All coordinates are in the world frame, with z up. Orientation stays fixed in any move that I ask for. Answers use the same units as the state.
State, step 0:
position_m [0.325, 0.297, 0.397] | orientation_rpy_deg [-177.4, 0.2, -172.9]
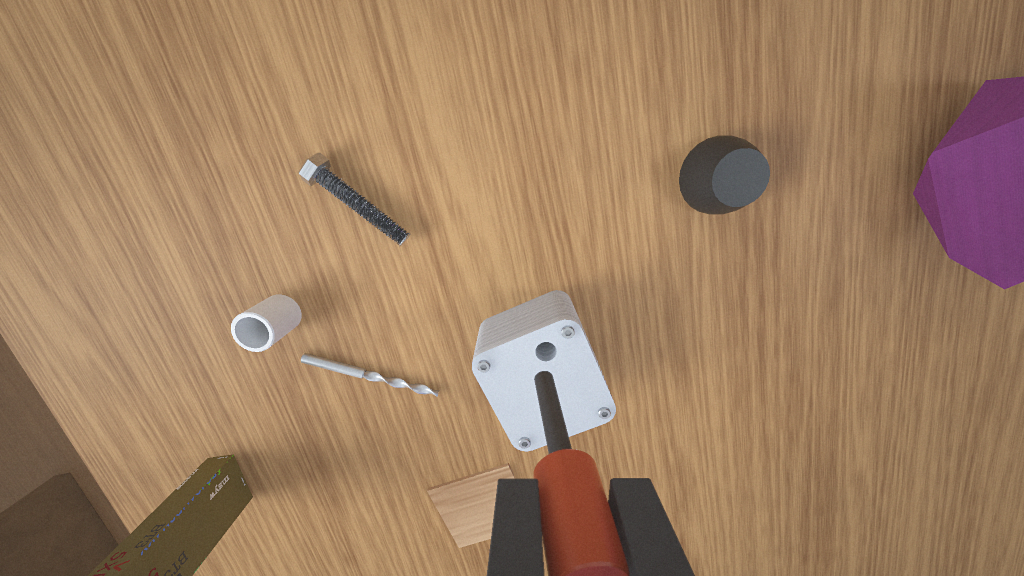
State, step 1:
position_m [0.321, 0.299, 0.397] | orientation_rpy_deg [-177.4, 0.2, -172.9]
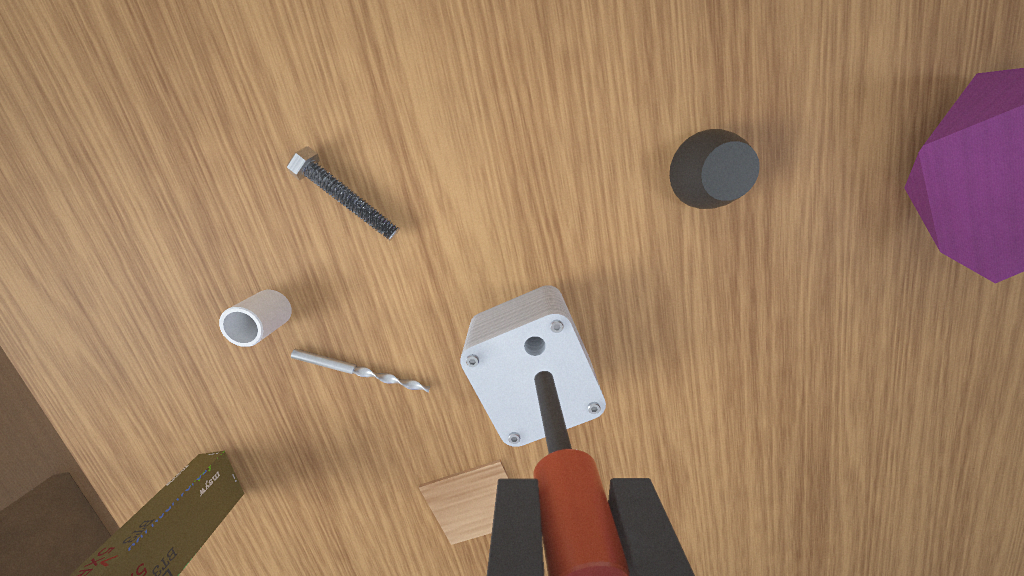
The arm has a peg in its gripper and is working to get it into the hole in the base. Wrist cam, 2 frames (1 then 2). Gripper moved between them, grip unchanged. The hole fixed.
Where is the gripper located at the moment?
[0.321, 0.299, 0.397]
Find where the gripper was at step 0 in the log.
[0.325, 0.297, 0.397]
